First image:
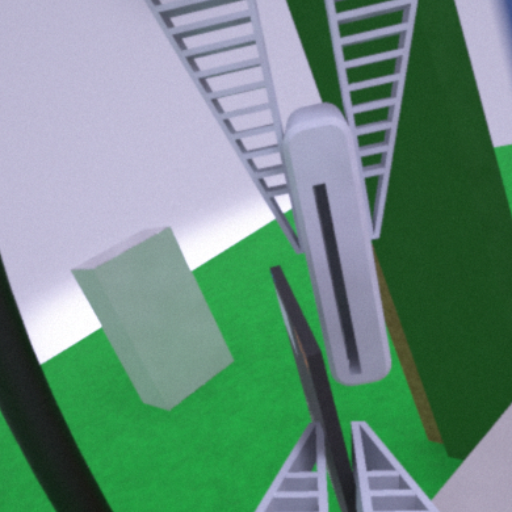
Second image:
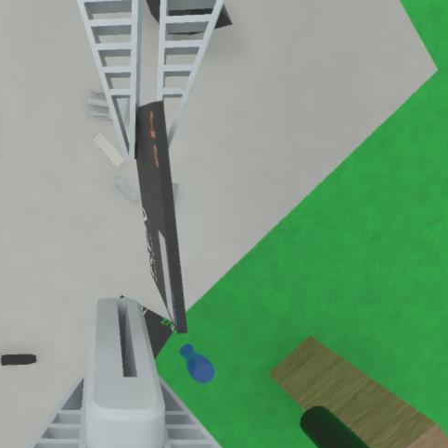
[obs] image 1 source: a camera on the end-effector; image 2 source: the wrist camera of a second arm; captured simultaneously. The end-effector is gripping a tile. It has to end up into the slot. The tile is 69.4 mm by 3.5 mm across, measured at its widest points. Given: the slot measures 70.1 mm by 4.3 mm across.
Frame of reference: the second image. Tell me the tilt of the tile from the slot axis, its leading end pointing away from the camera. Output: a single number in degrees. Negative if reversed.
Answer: 3.2
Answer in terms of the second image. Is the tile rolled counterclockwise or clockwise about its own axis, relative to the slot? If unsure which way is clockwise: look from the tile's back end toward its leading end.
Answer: counterclockwise
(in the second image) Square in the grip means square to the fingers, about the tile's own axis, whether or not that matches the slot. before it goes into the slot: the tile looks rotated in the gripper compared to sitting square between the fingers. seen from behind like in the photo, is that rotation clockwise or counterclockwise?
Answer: counterclockwise
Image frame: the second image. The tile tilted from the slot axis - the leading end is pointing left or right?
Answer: right
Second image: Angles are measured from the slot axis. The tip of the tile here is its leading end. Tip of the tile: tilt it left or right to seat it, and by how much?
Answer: Left by 9.2°
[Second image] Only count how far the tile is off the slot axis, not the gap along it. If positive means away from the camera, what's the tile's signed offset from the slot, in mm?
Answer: +24 mm
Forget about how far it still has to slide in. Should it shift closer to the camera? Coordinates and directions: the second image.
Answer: Yes
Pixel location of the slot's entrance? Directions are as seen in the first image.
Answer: [338, 285]
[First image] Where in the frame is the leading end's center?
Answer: [299, 359]
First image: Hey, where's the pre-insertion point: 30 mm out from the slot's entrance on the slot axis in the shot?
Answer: [344, 320]
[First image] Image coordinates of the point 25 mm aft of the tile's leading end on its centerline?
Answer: [311, 390]
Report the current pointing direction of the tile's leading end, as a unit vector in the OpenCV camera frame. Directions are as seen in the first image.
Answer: [-0.13, -0.32, 0.94]
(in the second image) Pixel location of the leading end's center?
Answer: [166, 298]
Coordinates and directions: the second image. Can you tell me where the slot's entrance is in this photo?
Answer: [125, 331]
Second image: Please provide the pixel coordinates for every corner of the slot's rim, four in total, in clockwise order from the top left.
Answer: [116, 300], [126, 300], [137, 377], [123, 377]
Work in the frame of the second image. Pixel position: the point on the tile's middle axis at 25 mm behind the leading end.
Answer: [159, 240]
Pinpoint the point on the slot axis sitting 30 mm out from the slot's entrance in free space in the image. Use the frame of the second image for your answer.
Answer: [126, 254]
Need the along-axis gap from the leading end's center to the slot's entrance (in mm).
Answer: 6
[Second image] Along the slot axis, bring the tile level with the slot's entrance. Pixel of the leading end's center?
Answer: [165, 311]
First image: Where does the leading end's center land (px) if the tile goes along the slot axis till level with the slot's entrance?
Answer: [299, 351]
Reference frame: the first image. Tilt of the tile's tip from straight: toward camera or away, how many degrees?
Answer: Away, 3.5°
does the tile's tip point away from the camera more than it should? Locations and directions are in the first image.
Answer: yes
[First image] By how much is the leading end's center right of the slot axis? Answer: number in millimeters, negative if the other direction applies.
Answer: -15
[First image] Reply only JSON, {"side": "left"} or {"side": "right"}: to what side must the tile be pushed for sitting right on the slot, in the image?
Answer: {"side": "right"}
